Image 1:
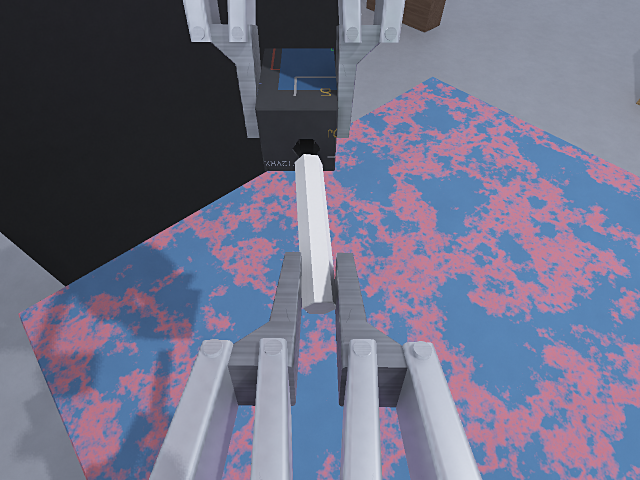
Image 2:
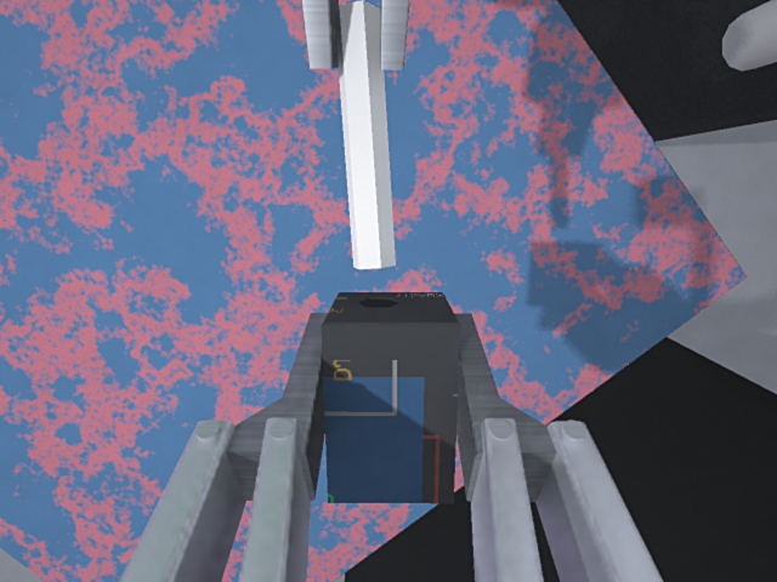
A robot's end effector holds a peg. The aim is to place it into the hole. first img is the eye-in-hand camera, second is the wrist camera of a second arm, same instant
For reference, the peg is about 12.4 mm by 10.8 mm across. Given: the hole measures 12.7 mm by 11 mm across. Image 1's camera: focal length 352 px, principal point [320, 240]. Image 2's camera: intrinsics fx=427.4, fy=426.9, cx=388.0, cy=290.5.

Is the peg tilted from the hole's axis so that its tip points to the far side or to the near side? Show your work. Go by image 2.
Tip at [374, 267]
50 mm back along its center line: [361, 82]
If it were straight, that would be at [372, 77]
The difference has a component of 3.7 px to the far side
At about 0.98 px/mm, that's 3.7 / 0.98 = 3.8 mm
Its tail end leans asin(3.8 / 50) = 4° that way, so its tip points to the near side
So: Near side
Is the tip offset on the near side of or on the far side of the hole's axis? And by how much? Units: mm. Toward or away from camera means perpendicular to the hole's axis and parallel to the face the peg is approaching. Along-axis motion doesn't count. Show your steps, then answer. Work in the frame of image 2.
Image 2: tip at [374, 267], hole at [378, 302]
Image 1: tip at [308, 163], hole at [306, 149]
Let g be the gap along the axis, d the offset away from image 2's camera, and s the offset to the right in image 2
s ≈ -1.1 mm
In image 2 it looks 10.0 mm out along the axis: 0.97 g + 0.25 d = 10.0
In image 1 it looks 5.9 mm out along the axis: 0.64 g + 0.77 d + 0.05 s = 5.9
Solving: g = 10.6 mm, d = -1.1 mm
So: Near side, 1.1 mm
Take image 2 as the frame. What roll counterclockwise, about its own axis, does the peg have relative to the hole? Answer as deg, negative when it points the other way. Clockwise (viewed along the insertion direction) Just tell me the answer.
-11
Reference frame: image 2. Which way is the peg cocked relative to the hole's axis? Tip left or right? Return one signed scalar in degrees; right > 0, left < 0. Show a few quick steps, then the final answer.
Tip at [374, 267]
50 mm back along its center line: [361, 82]
If it were straight, that would be at [372, 77]
The difference has a component of 11.5 px left
At about 3.79 px/mm, that's 11.5 / 3.79 = 3.0 mm
Its tail end leans asin(3.0 / 50) = 3° that way, so its tip points right
So: 3
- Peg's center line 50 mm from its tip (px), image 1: [316, 263]
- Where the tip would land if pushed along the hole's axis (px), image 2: [374, 303]
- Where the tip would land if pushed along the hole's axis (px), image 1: [308, 147]
